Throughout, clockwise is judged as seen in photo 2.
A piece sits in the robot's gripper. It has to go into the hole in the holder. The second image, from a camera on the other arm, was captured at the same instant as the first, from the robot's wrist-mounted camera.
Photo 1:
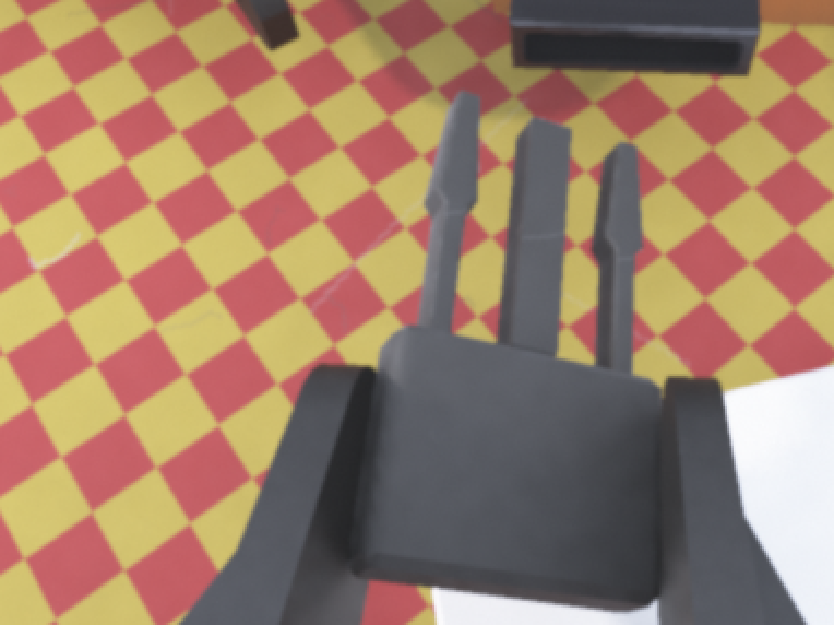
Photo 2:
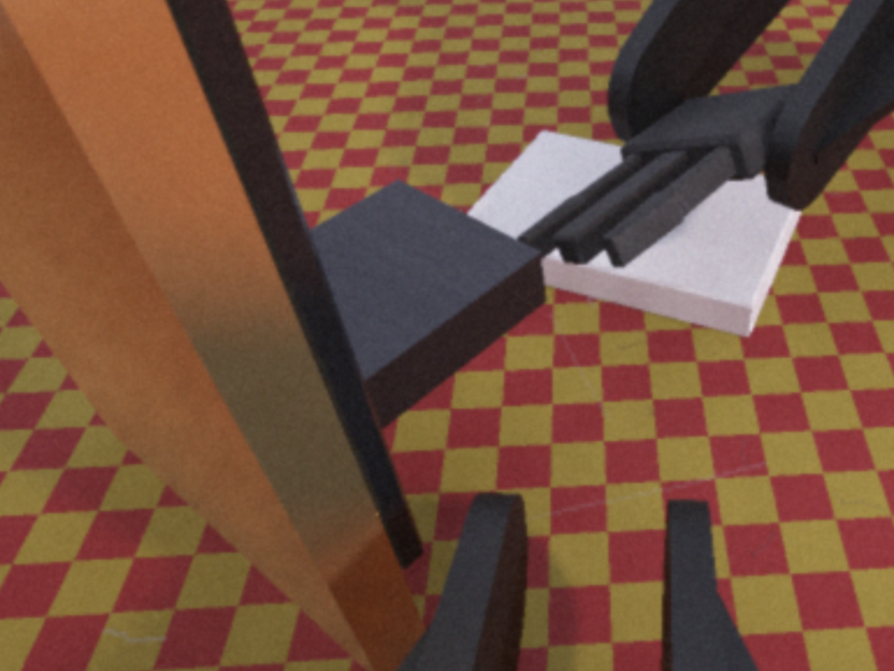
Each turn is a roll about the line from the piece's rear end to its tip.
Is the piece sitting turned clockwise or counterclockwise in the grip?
Counterclockwise
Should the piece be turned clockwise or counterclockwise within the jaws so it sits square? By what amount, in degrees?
Clockwise, 25°
